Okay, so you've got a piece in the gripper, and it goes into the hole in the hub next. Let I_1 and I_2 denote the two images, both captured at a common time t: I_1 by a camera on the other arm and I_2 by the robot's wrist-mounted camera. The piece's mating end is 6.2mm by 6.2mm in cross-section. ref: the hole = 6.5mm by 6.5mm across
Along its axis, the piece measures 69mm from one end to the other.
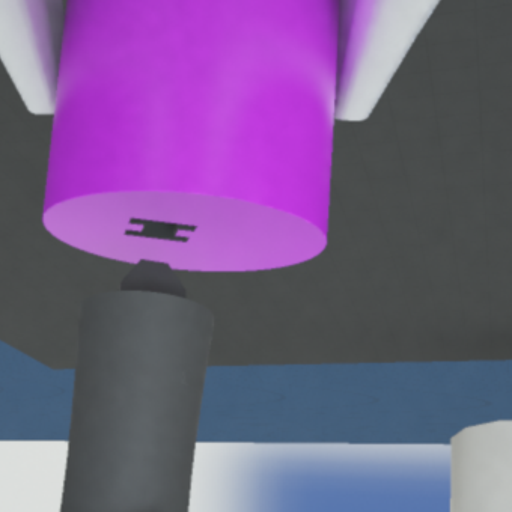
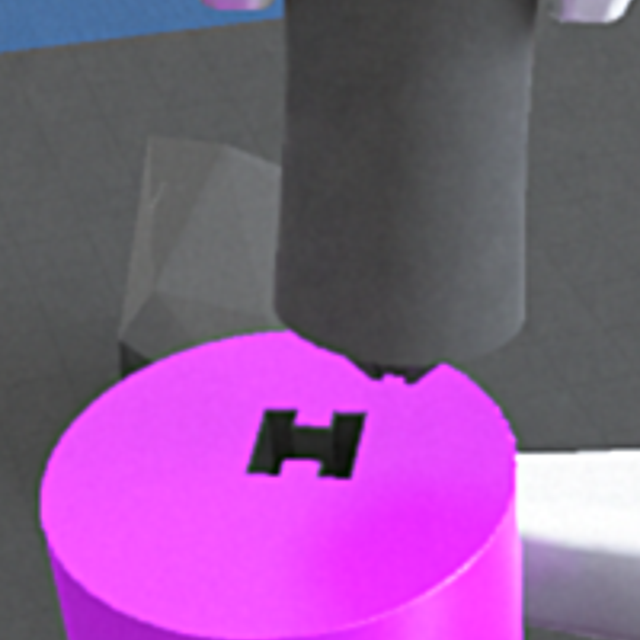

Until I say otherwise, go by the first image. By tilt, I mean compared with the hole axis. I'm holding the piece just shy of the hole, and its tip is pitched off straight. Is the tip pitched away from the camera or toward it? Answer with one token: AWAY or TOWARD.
AWAY
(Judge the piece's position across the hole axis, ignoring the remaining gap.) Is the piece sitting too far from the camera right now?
No
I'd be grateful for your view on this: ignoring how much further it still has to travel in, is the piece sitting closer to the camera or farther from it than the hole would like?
closer
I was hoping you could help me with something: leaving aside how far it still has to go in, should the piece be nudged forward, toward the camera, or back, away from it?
back
